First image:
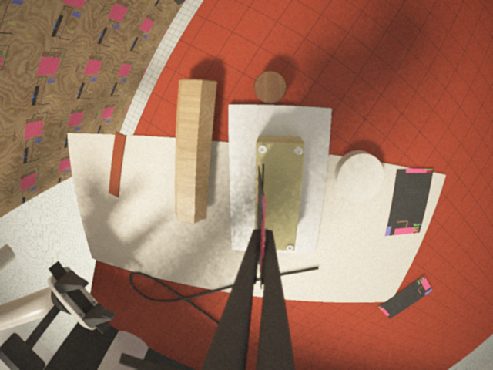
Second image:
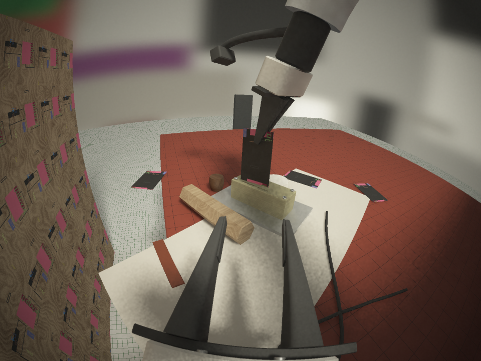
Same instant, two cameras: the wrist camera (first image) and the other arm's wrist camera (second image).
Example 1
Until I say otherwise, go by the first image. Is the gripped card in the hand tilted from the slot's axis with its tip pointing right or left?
left

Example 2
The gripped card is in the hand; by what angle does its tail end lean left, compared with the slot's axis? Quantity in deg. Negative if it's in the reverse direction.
-5

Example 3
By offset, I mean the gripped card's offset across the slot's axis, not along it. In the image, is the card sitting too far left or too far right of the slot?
Left

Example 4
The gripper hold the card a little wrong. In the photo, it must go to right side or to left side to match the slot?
Right side

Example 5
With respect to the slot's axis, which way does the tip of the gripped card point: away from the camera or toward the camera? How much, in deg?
away, 5°

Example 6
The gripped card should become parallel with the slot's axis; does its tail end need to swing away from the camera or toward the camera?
away
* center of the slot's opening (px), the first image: (262, 194)
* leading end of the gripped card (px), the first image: (257, 196)
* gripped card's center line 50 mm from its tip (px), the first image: (260, 221)
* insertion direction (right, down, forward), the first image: [0.11, -0.36, 0.93]
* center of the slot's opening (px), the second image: (255, 186)
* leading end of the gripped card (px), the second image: (254, 183)
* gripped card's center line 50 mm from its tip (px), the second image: (256, 153)
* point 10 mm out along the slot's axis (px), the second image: (255, 180)
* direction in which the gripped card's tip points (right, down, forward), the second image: [-0.05, 0.94, 0.34]
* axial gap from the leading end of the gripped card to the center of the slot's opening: 6.7 mm
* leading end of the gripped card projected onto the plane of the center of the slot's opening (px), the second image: (253, 186)
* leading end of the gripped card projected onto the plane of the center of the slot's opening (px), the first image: (258, 192)

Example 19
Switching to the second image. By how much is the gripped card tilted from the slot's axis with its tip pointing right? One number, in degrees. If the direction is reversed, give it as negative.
1
